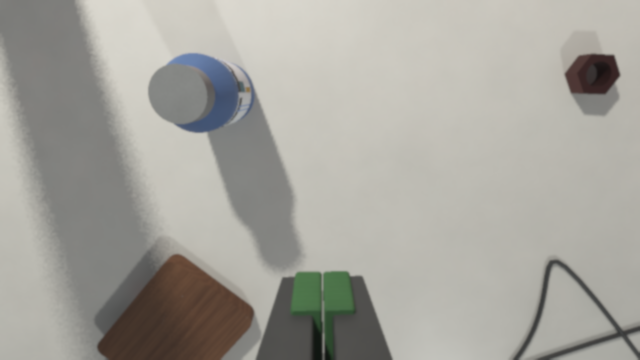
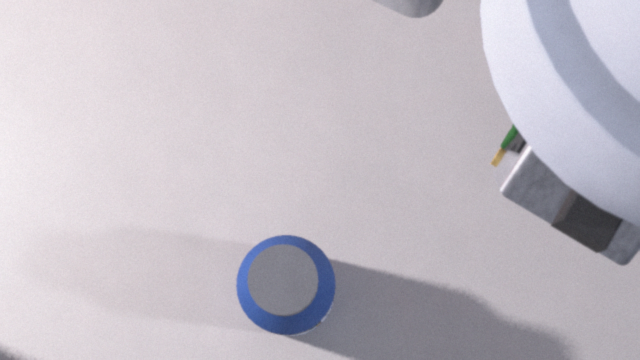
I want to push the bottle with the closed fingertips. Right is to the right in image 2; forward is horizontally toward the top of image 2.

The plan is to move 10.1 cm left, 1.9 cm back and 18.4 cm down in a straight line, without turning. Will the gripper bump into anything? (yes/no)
yes
